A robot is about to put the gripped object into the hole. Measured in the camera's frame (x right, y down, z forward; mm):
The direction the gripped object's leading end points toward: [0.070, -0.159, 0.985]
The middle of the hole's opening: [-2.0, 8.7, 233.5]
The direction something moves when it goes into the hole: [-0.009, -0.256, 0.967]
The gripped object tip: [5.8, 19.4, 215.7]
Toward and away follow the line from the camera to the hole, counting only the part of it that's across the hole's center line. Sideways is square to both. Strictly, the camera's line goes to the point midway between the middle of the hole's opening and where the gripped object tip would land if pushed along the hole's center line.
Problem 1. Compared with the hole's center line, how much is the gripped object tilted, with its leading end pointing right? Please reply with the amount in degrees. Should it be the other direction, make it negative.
4

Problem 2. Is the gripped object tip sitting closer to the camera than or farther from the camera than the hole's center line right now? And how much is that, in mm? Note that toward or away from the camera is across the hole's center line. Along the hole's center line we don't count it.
farther, 6.3 mm

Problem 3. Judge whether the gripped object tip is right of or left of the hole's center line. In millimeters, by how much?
right, 7.3 mm

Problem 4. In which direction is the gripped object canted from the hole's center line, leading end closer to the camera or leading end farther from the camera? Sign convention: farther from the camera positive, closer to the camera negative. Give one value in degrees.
6
